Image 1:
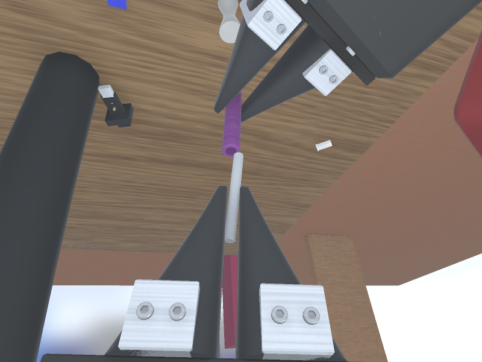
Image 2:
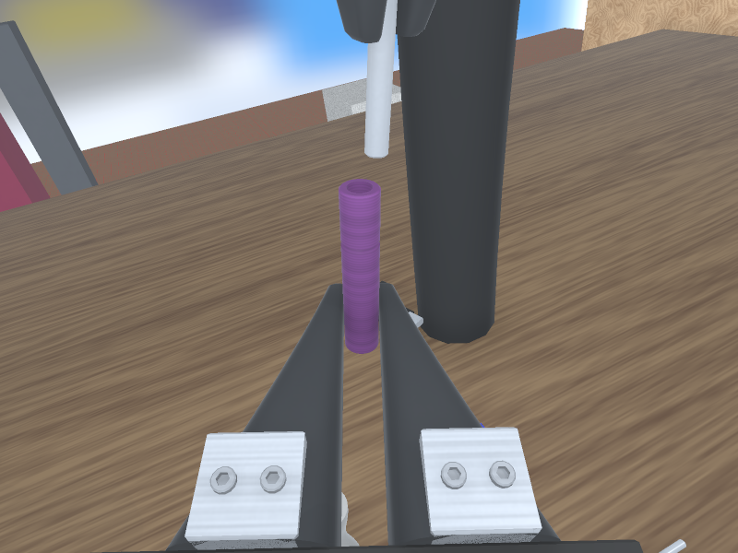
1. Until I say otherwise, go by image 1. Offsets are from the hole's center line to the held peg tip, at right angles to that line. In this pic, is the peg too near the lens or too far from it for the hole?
Too near
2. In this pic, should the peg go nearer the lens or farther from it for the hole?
Farther
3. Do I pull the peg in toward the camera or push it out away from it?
Push it out away from the camera, 9.8 mm.
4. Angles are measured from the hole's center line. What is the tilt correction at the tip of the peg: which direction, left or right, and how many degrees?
Left, 3°
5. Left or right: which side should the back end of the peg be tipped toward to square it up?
Right
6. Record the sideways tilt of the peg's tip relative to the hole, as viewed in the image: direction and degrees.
Right, 3°
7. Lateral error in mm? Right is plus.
3.8 mm
